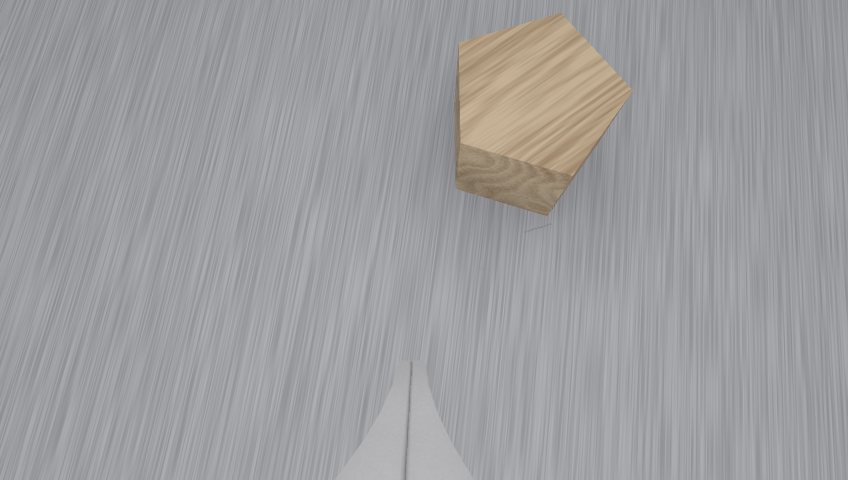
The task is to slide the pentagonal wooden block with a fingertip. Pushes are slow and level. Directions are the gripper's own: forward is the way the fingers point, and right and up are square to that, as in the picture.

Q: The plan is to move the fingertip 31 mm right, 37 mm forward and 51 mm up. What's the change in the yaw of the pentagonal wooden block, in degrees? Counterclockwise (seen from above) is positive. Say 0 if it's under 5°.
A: 0

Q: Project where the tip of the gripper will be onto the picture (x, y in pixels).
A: (514, 153)

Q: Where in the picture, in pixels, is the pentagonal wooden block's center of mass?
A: (526, 120)

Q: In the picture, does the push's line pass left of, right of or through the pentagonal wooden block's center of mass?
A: Through it

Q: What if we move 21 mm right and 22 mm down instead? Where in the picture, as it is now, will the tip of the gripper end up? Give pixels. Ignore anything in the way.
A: (485, 432)

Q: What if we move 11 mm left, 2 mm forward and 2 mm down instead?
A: (374, 367)
